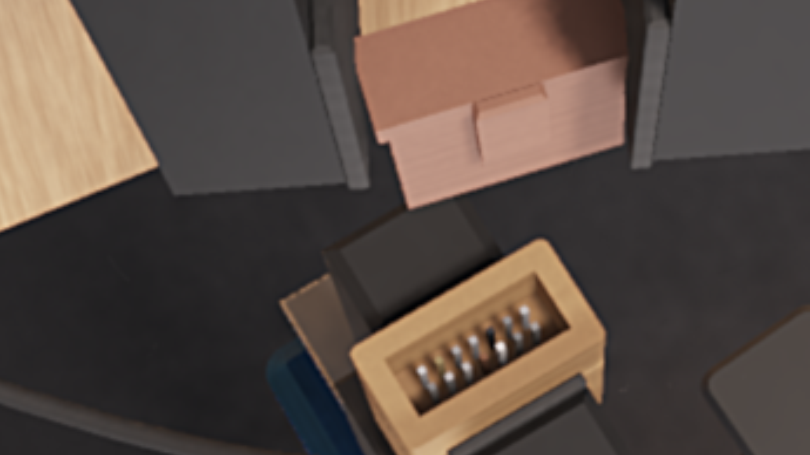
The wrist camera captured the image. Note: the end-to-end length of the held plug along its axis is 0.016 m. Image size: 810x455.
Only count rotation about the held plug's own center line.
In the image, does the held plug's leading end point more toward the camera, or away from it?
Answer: Away
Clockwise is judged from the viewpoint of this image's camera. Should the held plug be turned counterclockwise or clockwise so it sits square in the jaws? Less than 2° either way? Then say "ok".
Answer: Clockwise
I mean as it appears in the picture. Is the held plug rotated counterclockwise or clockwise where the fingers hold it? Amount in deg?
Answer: 12.9° counterclockwise
